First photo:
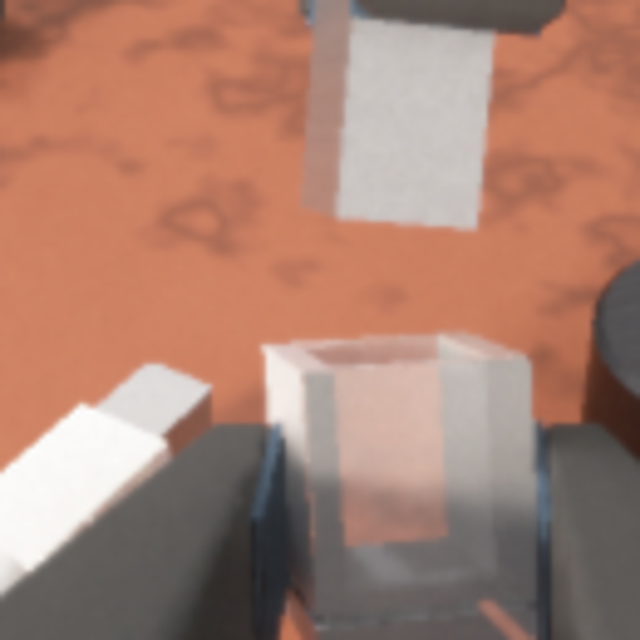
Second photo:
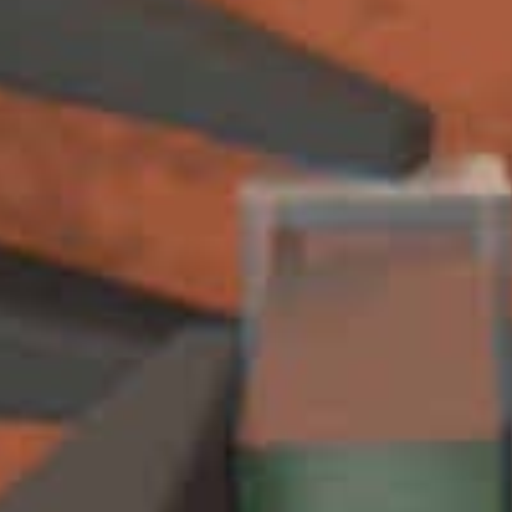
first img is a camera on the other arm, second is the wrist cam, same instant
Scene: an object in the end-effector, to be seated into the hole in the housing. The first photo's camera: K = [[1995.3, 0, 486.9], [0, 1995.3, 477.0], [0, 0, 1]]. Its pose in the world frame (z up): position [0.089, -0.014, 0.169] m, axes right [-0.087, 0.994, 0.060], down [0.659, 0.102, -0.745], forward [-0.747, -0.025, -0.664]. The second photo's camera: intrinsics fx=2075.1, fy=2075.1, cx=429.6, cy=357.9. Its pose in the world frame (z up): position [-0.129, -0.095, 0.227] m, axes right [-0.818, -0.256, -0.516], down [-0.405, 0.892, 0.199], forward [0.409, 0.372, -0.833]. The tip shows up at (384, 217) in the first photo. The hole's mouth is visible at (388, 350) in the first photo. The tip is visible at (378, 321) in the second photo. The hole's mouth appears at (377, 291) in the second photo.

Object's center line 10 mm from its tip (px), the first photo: (394, 95)
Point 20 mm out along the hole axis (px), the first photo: (374, 108)
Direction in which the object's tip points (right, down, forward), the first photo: [-0.09, 0.98, 0.16]
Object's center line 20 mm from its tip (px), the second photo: (374, 412)
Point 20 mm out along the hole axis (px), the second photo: (379, 342)
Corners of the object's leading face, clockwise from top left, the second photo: (268, 264), (483, 258), (485, 376), (275, 382)
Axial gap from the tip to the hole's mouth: 11 mm
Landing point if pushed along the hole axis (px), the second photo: (377, 294)
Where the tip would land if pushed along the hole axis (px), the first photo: (391, 350)
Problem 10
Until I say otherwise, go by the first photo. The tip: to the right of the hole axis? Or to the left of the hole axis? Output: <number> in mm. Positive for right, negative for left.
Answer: 0
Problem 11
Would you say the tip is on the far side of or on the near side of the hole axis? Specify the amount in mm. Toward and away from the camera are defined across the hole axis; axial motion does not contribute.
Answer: 0 mm
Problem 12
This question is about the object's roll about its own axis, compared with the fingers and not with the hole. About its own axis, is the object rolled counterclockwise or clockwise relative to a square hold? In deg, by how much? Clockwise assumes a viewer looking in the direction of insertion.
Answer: 0°
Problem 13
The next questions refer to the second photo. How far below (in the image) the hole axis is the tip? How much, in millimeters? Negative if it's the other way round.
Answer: 0
